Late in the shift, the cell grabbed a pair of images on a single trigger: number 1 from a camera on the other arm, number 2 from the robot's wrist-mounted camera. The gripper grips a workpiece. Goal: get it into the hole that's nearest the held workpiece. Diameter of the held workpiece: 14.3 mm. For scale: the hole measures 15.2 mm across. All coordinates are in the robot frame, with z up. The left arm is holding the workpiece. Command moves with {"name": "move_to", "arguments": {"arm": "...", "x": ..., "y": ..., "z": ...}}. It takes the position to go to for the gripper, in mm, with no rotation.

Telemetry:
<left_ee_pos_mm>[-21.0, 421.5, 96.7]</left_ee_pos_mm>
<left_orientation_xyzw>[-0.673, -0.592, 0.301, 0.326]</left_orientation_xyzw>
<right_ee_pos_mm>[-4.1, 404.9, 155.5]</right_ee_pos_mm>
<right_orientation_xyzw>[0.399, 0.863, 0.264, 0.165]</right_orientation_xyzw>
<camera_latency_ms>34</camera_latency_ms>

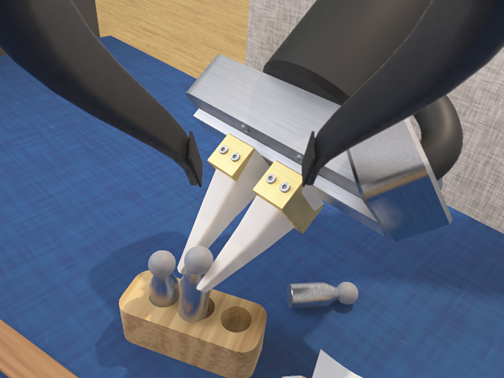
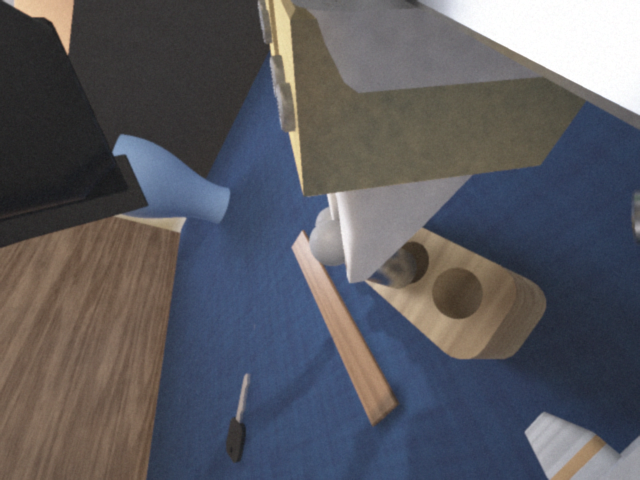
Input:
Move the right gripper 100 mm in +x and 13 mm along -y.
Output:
{"name": "move_to", "arguments": {"arm": "right", "x": 95.9, "y": 391.9, "z": 155.5}}

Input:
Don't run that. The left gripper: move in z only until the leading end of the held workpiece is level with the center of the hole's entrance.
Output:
{"name": "move_to", "arguments": {"arm": "left", "x": -21.0, "y": 421.5, "z": 95.9}}
